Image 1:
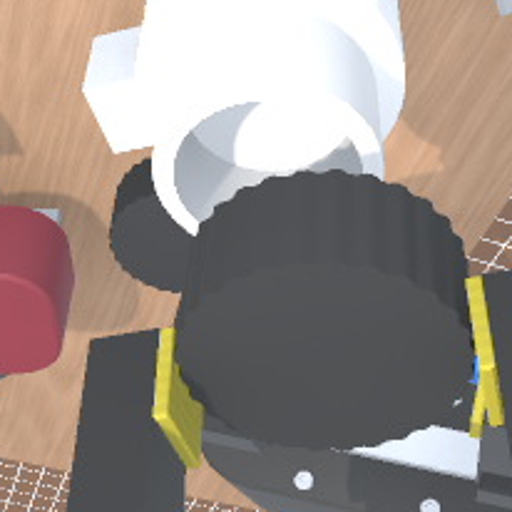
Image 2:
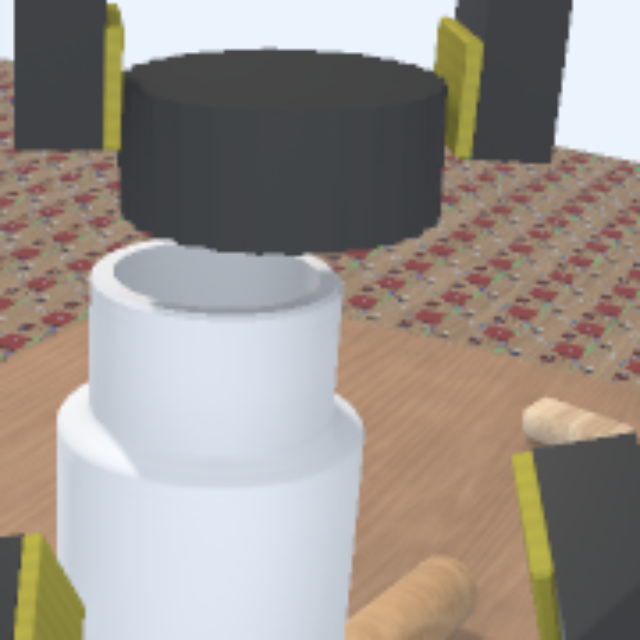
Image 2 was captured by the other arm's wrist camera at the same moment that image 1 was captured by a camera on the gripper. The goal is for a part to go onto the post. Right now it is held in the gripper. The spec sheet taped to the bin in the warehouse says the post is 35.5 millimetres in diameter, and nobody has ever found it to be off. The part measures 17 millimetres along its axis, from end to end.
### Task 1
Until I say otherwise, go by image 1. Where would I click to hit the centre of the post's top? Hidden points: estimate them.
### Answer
[267, 178]

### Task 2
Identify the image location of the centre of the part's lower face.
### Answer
[326, 275]

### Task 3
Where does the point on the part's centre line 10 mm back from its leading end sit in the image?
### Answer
[325, 325]

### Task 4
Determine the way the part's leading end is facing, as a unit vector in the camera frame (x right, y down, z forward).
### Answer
[0.04, -0.75, 0.66]

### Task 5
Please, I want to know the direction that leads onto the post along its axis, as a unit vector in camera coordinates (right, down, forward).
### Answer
[0.00, -0.74, 0.67]

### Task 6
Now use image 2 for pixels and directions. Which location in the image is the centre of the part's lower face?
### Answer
[280, 206]

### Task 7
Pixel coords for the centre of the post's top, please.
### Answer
[217, 272]

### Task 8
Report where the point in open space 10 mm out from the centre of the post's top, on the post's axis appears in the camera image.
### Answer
[220, 204]

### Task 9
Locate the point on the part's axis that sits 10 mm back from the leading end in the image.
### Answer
[281, 132]

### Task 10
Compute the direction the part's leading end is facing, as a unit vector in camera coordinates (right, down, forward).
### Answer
[-0.01, 0.88, 0.47]

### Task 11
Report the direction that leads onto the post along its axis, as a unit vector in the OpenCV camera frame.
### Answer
[-0.05, 0.88, 0.47]

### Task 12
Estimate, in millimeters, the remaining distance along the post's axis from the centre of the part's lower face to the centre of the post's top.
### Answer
13 mm

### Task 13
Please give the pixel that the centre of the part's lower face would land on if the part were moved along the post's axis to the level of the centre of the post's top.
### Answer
[274, 297]

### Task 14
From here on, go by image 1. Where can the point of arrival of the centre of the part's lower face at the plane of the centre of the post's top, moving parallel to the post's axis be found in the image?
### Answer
[325, 218]

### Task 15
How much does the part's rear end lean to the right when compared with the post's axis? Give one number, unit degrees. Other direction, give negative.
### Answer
-2.4

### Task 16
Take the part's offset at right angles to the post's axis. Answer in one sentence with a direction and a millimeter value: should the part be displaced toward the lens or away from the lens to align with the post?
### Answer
It should be displaced 8 mm toward the lens.
